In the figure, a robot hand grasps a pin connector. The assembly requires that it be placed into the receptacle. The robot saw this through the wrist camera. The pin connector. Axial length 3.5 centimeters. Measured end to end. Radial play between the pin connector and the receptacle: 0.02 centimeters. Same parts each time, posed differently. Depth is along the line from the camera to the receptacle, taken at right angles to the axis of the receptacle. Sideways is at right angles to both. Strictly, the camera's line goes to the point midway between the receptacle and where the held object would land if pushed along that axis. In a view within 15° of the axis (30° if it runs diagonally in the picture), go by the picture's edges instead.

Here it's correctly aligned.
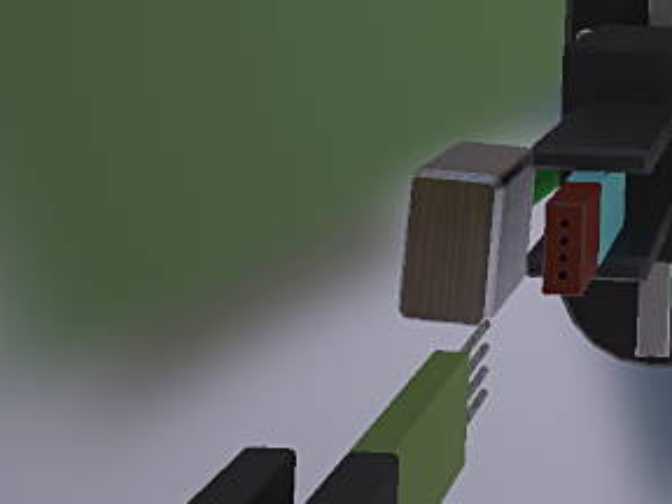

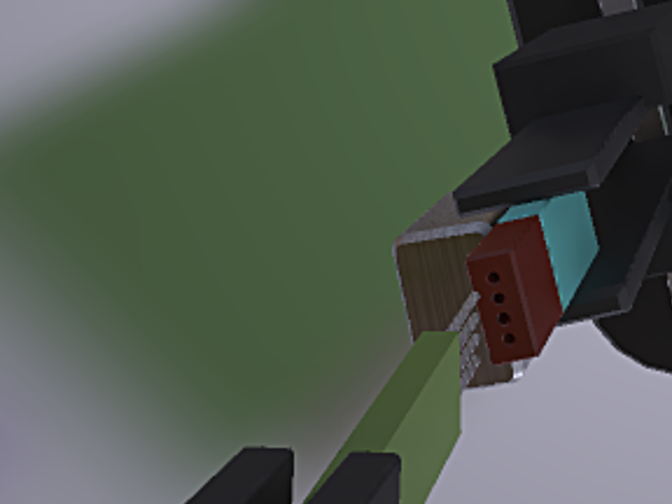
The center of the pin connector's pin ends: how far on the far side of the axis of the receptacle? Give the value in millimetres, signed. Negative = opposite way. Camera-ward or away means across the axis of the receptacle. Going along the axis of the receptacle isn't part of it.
-0.8

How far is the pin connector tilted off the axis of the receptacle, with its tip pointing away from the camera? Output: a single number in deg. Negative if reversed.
-2

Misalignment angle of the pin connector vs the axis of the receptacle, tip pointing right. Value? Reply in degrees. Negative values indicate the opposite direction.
-4

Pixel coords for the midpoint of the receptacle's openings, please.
(500, 309)

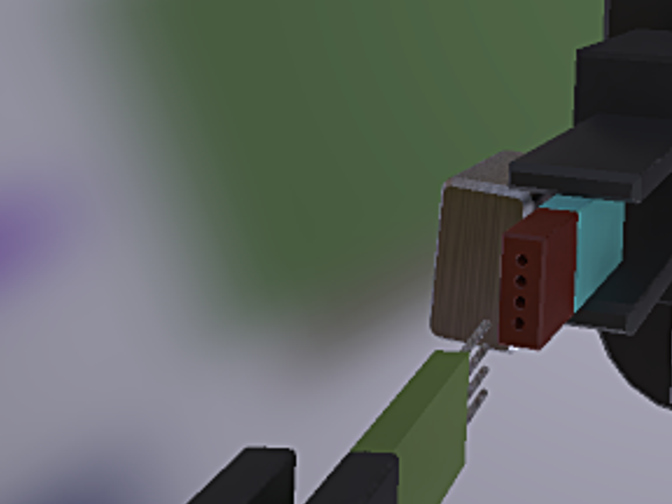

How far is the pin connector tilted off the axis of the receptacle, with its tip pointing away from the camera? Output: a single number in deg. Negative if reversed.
6

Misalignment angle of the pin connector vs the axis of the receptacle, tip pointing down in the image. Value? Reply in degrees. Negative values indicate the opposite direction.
-7

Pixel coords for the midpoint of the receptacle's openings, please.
(520, 292)

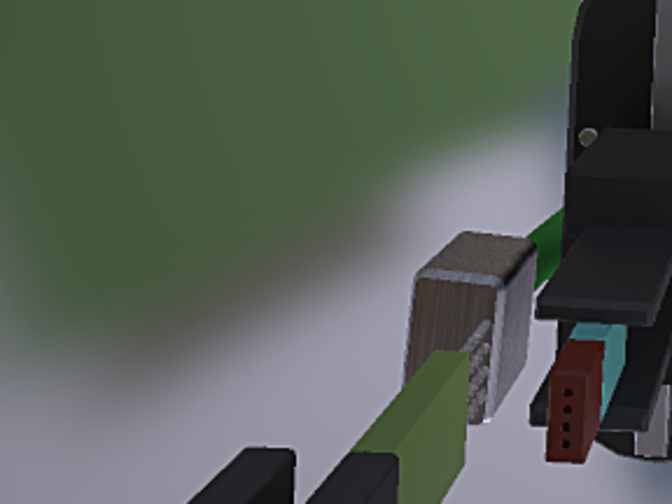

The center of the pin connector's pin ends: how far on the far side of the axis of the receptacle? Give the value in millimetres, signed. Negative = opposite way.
-23.2

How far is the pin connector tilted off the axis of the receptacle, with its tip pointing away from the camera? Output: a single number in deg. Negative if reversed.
0

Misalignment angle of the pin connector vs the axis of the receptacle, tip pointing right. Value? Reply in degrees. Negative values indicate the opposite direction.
0

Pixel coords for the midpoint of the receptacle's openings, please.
(566, 419)

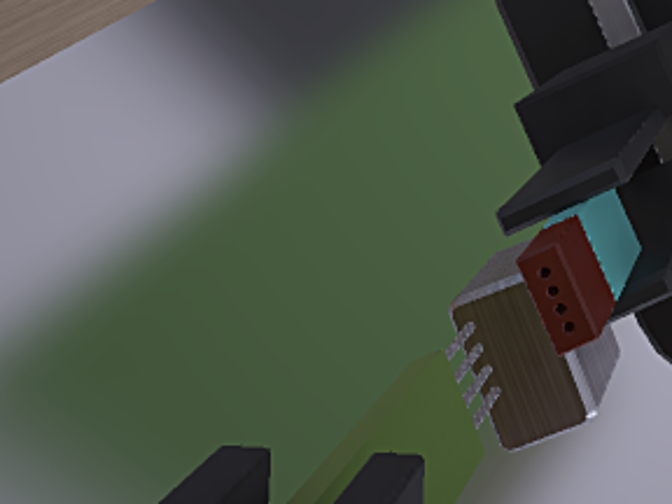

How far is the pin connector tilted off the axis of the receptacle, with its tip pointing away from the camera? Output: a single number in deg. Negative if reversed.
0

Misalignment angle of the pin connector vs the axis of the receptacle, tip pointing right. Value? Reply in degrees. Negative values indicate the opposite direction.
0

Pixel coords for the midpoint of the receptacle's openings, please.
(556, 300)

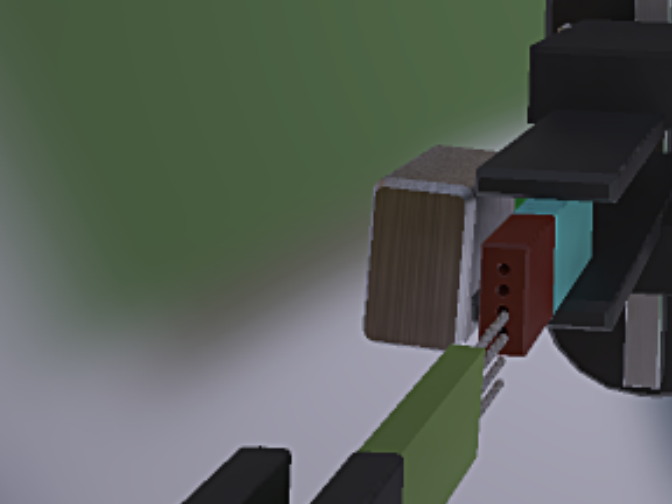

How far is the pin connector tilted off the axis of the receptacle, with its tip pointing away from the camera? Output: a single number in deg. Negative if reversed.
-2

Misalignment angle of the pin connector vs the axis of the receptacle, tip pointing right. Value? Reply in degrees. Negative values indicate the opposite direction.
1

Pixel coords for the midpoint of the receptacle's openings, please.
(502, 301)

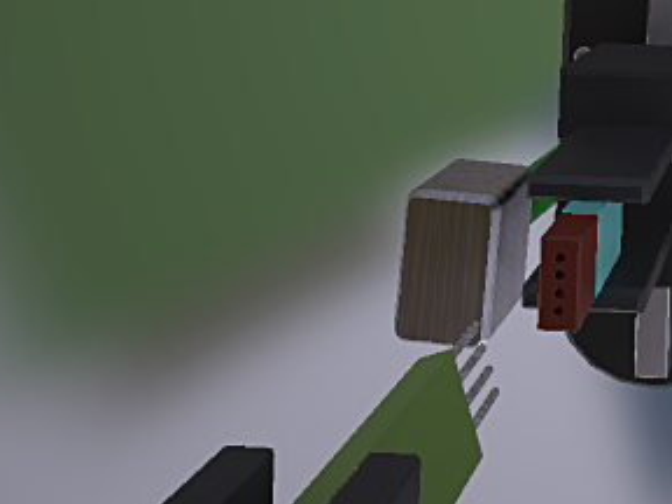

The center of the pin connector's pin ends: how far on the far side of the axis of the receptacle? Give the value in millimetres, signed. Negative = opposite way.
-3.7

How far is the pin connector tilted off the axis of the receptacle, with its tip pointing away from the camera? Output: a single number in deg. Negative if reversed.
0

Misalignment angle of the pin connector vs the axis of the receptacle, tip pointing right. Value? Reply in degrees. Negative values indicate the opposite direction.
0

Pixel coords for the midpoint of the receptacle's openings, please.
(558, 285)

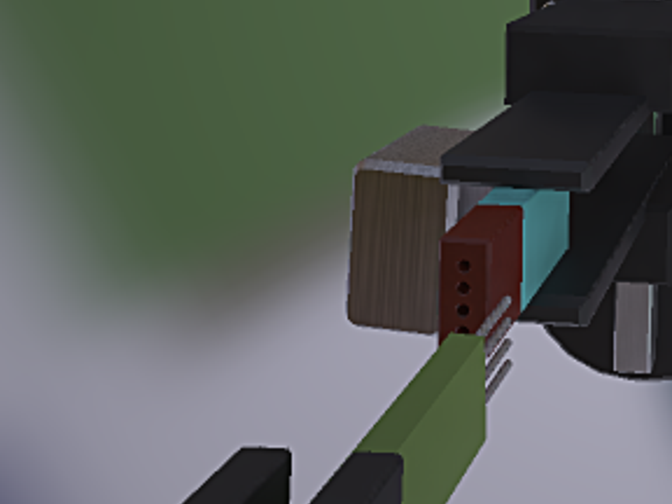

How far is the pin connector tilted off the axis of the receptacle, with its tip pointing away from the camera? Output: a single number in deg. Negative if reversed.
-5

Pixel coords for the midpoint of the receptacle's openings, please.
(462, 299)
